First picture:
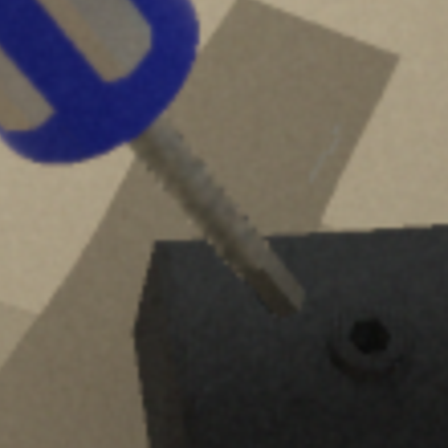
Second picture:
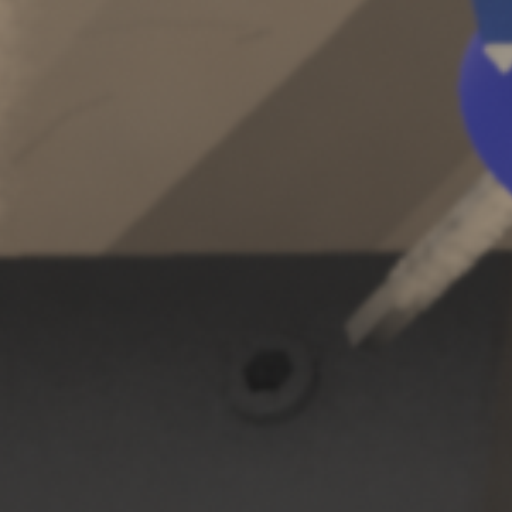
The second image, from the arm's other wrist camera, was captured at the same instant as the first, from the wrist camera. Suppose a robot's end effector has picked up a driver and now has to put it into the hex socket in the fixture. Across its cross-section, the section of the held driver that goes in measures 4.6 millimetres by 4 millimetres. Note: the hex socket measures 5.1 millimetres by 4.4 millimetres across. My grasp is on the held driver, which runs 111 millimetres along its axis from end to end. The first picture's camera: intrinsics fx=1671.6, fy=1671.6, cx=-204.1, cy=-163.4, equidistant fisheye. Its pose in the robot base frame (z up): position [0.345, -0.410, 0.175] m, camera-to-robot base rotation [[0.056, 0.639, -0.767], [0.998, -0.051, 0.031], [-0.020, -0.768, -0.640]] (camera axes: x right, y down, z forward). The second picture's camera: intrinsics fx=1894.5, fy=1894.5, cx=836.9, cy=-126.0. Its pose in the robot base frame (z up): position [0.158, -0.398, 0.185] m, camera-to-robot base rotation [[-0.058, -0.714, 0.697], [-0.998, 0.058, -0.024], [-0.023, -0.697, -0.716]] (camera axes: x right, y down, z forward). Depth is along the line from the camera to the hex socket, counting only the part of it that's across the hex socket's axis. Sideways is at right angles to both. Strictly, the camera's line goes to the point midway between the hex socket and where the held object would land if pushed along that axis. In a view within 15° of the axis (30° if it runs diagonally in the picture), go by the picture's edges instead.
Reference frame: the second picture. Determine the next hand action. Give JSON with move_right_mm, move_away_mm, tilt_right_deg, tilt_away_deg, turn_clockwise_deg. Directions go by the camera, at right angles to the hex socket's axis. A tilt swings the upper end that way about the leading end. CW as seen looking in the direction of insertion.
{"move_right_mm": -9.5, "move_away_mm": 5.9, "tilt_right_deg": -28, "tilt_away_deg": 21, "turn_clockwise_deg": 0}
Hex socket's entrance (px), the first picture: x=370, y=336
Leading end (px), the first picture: x=287, y=302
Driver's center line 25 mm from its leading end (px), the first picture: x=185, y=177
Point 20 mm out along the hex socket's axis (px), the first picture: x=416, y=227
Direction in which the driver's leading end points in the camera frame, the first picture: [0.58, 0.66, 0.48]
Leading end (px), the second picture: x=367, y=332
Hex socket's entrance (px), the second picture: x=267, y=370
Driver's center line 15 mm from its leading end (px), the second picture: x=433, y=265
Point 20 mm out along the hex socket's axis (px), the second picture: x=213, y=255
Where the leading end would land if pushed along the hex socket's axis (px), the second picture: x=382, y=373
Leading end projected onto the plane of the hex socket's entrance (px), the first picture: x=273, y=340
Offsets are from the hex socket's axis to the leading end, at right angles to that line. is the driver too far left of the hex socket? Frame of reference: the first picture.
yes
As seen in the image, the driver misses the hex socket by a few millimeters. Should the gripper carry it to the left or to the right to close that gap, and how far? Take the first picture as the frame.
To the right, 9.9 mm
